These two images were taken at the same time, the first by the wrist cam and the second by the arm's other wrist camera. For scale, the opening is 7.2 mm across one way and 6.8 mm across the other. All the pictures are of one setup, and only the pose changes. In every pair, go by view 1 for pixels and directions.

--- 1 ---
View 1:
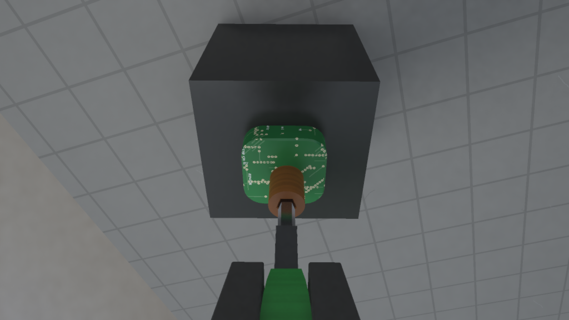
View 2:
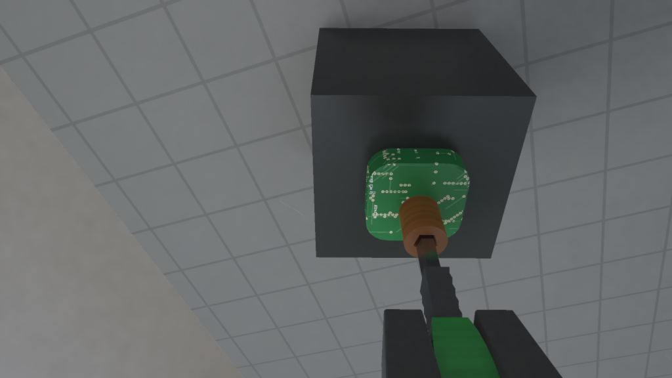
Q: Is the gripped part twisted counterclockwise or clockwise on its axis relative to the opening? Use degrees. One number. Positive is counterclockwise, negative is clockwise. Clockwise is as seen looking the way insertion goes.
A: 0
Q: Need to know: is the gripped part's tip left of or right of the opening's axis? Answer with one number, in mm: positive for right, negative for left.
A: 0
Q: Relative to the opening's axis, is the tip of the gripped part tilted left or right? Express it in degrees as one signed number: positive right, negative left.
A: 0
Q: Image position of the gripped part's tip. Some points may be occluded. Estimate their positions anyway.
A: (286, 206)
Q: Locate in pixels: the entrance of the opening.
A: (286, 205)
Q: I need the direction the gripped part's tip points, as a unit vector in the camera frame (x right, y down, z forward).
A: [0.00, -0.58, 0.81]
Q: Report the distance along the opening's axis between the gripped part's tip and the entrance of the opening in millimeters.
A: 1 mm

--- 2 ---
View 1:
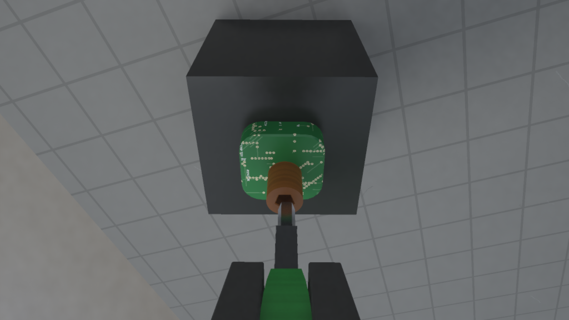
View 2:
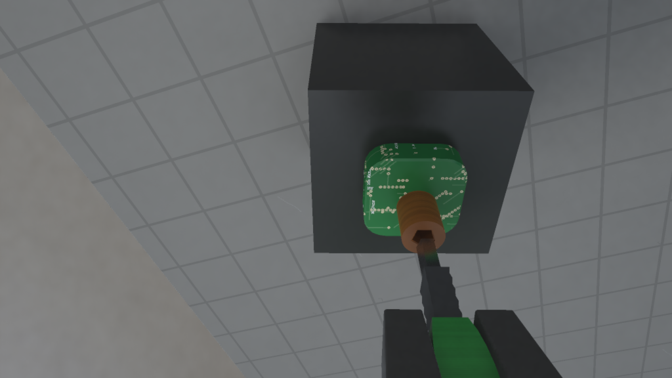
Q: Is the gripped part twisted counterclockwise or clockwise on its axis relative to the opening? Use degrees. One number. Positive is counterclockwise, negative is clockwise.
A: 0
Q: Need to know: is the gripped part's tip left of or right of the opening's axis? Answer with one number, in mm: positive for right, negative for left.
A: 1
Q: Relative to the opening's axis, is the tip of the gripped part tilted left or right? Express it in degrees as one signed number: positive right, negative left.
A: 0
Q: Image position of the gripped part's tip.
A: (286, 206)
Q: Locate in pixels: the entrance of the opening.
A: (284, 201)
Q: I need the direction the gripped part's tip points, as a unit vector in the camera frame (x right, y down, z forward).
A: [0.00, -0.58, 0.81]
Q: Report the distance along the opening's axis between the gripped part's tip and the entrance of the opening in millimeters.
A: 2 mm

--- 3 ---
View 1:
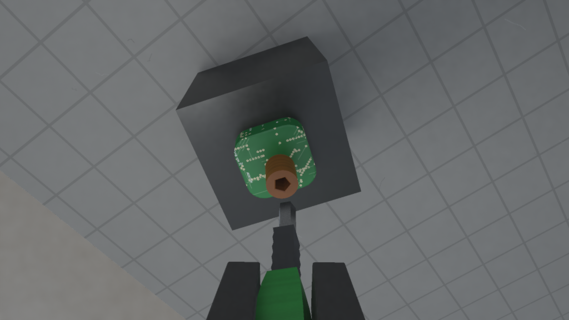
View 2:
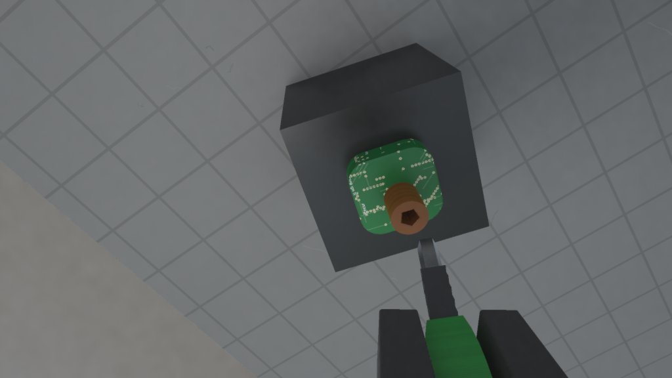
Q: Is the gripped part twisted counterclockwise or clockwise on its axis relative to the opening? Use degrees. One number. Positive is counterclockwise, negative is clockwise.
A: -4
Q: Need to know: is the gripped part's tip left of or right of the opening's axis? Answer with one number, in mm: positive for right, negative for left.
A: 1
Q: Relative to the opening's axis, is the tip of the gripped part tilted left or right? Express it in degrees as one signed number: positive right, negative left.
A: 5
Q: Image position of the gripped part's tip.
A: (286, 206)
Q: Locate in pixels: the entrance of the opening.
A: (282, 184)
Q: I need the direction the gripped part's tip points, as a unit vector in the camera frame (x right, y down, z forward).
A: [0.00, -0.58, 0.81]
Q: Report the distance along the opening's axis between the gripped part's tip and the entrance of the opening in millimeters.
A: 22 mm

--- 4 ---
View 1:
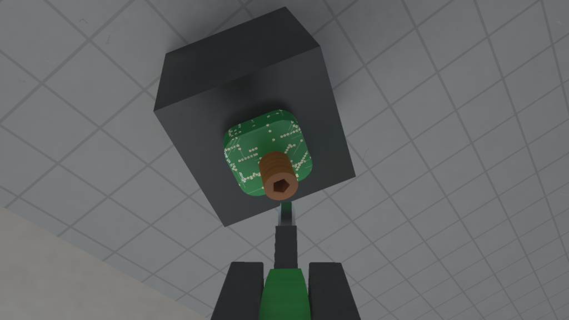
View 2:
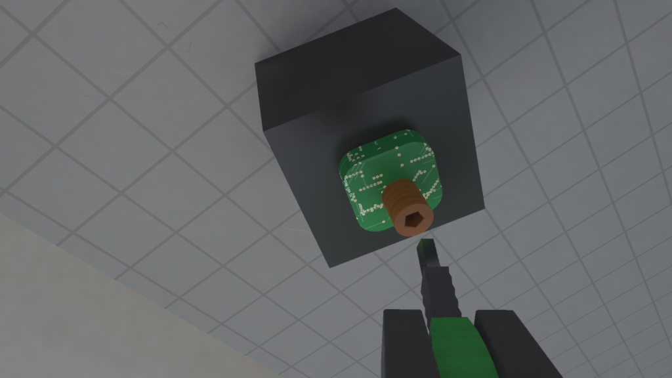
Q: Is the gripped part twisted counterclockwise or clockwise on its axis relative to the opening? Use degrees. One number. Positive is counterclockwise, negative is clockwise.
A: -16
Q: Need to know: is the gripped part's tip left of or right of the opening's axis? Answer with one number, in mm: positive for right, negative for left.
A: 0
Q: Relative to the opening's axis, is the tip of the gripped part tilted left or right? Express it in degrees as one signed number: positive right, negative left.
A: 12
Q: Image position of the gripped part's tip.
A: (286, 206)
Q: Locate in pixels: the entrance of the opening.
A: (281, 186)
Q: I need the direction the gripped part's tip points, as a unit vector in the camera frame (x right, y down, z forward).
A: [0.00, -0.58, 0.81]
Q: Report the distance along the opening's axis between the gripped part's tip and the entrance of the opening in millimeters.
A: 13 mm
